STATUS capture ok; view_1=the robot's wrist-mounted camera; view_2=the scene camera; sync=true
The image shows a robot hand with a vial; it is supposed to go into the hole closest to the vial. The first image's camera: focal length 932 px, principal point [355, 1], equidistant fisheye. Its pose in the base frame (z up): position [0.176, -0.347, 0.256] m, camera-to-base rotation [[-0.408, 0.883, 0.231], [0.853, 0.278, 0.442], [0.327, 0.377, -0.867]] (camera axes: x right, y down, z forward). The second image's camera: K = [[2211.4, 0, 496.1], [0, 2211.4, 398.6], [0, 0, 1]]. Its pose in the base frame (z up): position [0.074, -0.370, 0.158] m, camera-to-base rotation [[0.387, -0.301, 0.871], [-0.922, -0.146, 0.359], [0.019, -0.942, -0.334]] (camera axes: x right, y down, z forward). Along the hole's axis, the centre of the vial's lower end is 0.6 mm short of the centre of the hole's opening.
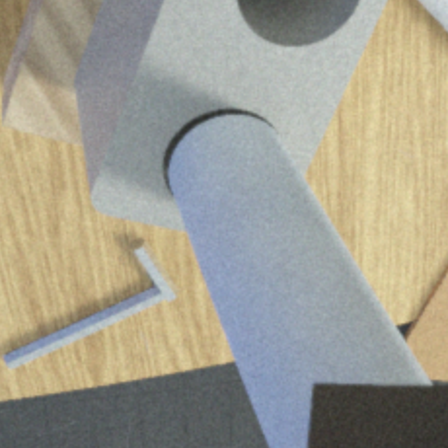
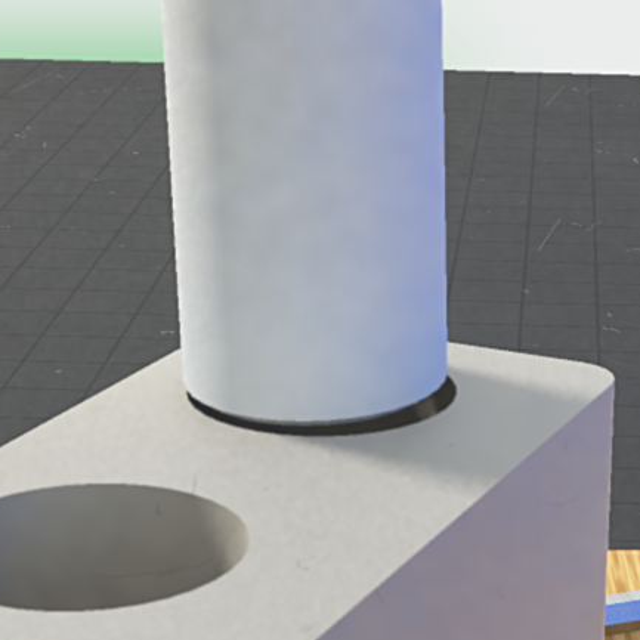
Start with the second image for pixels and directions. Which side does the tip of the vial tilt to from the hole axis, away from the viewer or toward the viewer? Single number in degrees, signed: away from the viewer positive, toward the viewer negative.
+1.2

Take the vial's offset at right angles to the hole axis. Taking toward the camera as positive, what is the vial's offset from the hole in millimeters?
-0.7 mm
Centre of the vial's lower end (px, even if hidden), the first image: [227, 166]
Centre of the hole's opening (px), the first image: [223, 162]
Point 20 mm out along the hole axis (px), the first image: [244, 213]
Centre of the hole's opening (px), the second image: [322, 389]
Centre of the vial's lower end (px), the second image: [316, 382]
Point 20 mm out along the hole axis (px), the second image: [321, 202]
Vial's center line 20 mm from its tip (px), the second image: [309, 196]
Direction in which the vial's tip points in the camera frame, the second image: [0.00, 0.93, 0.36]
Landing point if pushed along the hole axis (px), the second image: [316, 387]
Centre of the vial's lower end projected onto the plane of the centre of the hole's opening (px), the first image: [226, 165]
